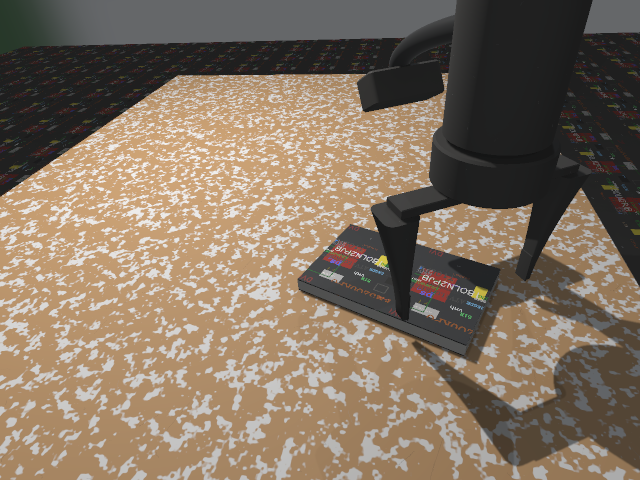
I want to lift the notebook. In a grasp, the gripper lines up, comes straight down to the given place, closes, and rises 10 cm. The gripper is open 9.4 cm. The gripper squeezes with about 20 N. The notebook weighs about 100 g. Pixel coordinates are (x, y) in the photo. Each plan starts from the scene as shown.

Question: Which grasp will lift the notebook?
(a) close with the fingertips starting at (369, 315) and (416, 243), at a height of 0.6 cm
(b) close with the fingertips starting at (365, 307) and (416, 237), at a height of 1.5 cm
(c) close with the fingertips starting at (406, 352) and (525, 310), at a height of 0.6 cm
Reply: (a)

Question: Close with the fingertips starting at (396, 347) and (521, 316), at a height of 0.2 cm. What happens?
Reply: It slips out as the fingers close.

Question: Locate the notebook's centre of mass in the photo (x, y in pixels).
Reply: (398, 279)

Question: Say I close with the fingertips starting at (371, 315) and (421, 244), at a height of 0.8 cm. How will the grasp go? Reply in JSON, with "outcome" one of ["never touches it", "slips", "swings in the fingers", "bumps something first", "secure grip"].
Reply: {"outcome": "secure grip"}

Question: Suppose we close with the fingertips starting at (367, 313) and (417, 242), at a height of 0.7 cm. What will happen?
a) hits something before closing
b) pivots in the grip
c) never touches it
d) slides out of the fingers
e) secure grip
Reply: e

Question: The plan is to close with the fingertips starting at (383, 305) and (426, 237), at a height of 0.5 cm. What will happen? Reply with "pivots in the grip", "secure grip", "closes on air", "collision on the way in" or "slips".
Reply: collision on the way in

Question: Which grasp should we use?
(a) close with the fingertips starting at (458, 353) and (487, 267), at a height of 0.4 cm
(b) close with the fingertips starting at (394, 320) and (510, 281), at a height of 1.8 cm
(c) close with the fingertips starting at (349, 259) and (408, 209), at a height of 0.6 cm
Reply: (a)

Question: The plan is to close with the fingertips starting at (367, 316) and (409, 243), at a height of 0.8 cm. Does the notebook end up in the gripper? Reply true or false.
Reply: true

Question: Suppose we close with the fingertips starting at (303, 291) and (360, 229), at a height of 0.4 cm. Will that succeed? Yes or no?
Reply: Yes
